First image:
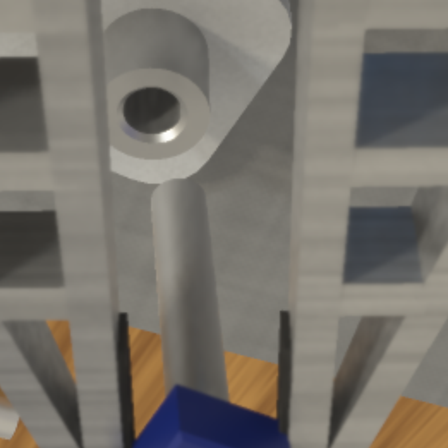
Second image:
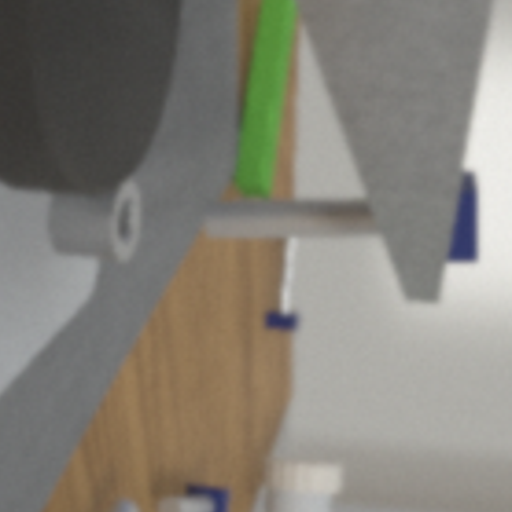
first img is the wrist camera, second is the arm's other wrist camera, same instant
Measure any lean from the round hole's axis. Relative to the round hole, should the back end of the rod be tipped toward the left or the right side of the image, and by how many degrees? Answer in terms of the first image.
Toward the left side, 3 degrees
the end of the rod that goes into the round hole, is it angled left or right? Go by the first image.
left
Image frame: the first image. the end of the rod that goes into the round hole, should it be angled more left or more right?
right
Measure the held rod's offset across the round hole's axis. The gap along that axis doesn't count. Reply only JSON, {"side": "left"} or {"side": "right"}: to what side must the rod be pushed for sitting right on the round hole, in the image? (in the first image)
{"side": "left"}
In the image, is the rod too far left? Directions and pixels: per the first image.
No
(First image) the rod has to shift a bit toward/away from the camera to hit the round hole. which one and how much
toward, 1 mm
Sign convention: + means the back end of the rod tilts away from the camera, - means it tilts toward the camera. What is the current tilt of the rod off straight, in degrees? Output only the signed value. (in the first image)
-5
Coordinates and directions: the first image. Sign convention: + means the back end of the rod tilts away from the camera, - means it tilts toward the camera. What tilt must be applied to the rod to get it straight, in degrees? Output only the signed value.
+5
